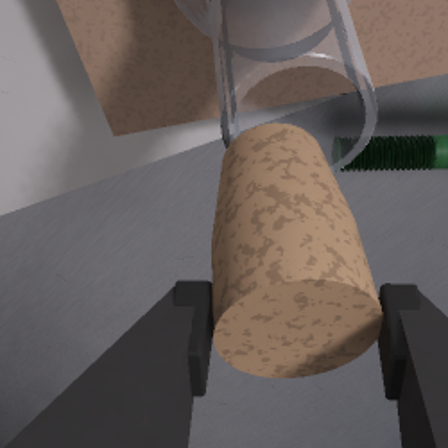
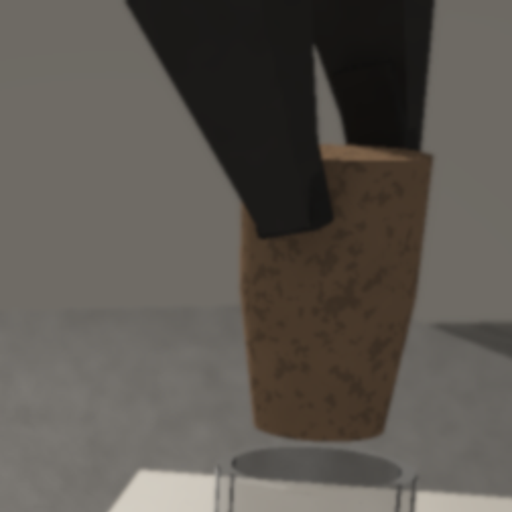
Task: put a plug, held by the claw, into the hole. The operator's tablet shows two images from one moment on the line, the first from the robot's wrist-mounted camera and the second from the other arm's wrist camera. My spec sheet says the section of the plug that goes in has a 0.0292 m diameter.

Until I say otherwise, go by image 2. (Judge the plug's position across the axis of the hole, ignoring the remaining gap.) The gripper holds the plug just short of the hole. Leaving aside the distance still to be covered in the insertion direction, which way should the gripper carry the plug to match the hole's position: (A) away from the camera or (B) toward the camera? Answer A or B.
A

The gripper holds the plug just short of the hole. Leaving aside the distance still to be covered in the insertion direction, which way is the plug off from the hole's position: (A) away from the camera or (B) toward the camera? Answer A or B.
B

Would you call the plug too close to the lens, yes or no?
Yes
